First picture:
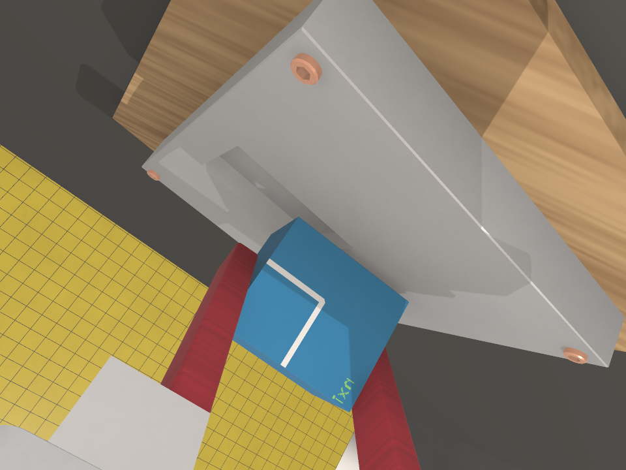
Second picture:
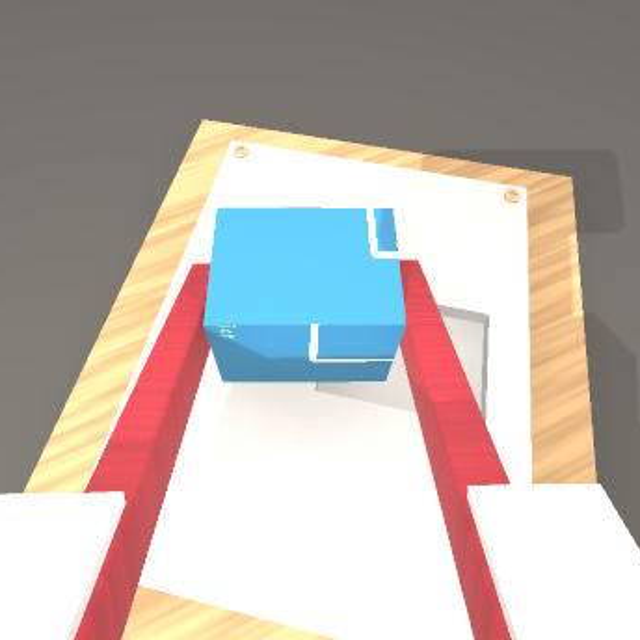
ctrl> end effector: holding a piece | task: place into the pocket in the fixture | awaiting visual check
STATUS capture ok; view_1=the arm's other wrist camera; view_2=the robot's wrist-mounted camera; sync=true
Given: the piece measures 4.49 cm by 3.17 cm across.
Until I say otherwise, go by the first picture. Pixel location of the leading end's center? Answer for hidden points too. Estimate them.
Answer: (335, 265)
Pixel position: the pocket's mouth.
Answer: (274, 205)
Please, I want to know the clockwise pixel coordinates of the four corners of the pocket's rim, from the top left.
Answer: (200, 165), (237, 145), (353, 248), (300, 248)
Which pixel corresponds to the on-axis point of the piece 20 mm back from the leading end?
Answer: (304, 315)
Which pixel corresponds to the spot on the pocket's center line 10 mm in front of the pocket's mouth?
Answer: (257, 231)
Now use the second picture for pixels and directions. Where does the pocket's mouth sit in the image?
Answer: (405, 350)
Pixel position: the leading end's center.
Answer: (304, 327)
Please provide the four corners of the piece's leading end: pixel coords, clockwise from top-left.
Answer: (231, 279), (376, 279), (385, 381), (222, 382)
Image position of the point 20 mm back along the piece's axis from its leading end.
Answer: (304, 296)
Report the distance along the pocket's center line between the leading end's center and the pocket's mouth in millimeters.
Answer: 2.2 mm
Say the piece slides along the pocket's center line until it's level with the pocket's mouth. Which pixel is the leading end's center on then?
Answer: (304, 331)
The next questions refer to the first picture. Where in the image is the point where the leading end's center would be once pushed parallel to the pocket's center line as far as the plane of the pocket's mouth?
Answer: (338, 260)
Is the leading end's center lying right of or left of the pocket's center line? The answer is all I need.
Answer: Right
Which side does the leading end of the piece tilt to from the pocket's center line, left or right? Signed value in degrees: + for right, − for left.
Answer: 1
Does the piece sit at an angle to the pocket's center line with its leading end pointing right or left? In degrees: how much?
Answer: 1 degree right
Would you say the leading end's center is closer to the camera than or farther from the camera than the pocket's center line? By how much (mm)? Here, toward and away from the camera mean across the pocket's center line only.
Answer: 12.0 mm farther
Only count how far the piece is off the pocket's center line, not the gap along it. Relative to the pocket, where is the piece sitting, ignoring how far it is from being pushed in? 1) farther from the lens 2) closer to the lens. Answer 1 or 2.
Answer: 1
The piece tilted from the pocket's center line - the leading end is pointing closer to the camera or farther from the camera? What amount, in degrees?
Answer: 1 degree farther
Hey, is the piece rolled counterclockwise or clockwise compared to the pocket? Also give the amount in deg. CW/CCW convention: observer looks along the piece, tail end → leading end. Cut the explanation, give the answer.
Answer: 13 degrees counterclockwise
